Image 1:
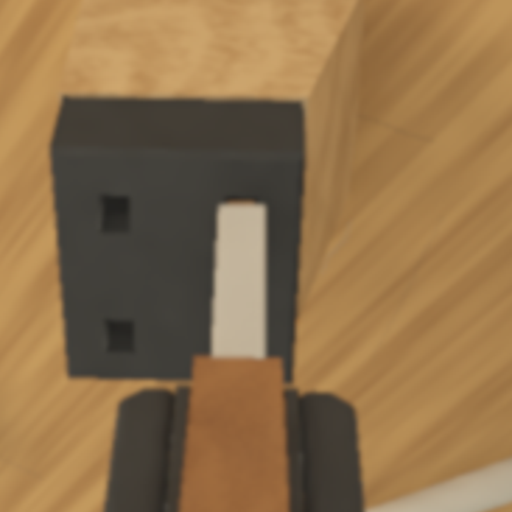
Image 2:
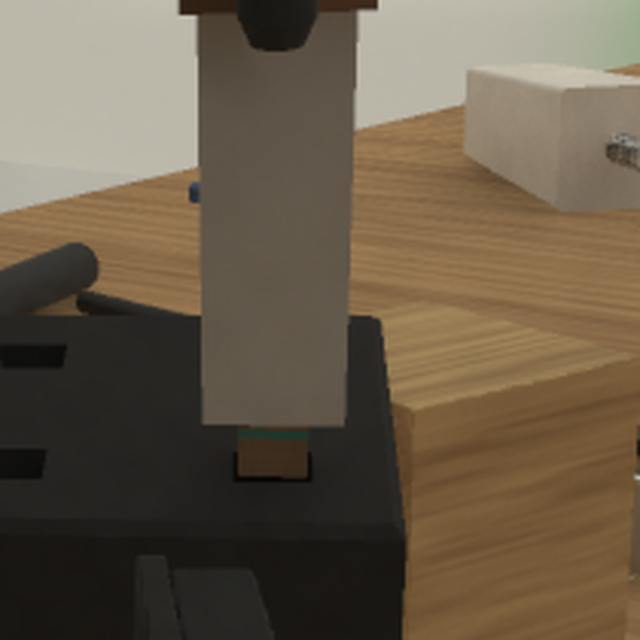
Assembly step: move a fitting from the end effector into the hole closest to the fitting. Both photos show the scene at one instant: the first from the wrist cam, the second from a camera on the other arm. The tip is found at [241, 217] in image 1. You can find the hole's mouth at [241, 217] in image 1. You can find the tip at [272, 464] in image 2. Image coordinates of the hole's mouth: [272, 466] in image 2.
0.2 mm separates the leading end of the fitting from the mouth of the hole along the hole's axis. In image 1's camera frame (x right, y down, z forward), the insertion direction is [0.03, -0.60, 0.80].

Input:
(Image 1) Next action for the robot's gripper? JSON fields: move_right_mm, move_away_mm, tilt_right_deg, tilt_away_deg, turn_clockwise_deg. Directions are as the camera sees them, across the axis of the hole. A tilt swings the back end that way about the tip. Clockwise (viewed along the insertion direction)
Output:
{"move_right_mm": 0.0, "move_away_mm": 0.0, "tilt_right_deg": 0, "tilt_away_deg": 0, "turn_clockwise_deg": 0}

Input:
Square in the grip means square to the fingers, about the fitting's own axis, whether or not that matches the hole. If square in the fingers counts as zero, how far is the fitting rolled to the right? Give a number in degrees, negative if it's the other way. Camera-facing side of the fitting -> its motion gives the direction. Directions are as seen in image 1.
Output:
0

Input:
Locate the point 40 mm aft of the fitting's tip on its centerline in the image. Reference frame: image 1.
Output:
[235, 446]

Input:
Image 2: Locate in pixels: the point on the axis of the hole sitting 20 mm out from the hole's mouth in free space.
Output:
[274, 200]

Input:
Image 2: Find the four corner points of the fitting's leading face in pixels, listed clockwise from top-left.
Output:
[238, 452], [306, 452], [307, 477], [237, 477]

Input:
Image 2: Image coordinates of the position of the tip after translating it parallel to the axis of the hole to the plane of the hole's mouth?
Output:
[272, 466]

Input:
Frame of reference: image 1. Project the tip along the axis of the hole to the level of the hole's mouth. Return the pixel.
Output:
[241, 217]
